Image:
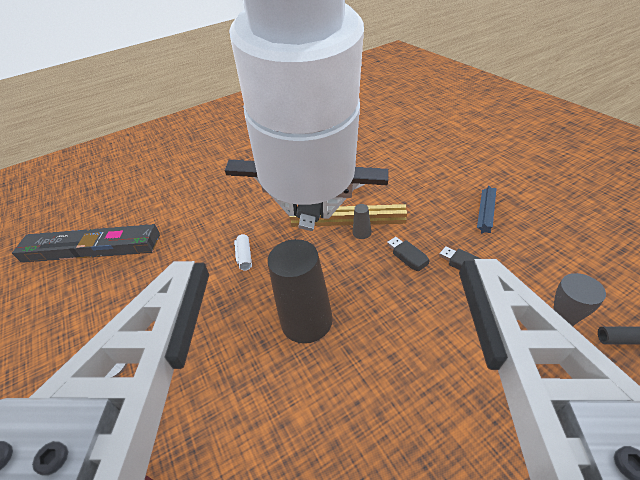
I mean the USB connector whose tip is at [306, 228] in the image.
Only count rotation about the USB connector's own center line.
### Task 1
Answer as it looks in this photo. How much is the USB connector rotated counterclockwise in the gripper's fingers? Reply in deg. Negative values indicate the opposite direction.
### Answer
-16.5
